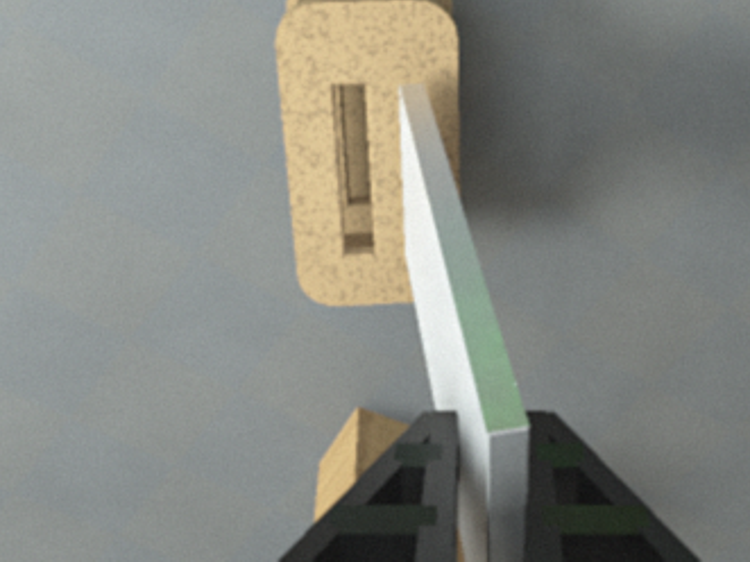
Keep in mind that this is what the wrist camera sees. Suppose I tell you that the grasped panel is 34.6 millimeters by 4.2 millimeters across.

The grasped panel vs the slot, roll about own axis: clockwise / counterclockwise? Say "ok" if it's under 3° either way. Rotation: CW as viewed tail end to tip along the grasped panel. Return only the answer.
ok
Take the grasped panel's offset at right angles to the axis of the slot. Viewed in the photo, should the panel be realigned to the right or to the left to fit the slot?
Left
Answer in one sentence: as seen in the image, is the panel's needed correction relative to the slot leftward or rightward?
Its needed correction is leftward.
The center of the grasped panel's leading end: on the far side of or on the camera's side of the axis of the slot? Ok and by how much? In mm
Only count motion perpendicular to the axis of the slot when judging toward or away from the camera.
camera's side, 4 mm
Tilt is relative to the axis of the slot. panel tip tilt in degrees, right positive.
-6
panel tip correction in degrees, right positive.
6
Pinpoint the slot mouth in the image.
(354, 174)
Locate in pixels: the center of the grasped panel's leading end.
(414, 171)
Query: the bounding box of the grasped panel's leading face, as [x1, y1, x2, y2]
[398, 82, 428, 253]
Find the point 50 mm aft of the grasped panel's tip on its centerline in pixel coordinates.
(462, 373)
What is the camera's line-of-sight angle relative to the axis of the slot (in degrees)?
32°
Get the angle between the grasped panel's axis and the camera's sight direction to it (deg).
32°
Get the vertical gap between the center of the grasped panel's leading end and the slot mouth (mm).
5 mm
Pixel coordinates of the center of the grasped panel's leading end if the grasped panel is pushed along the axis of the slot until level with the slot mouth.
(413, 156)
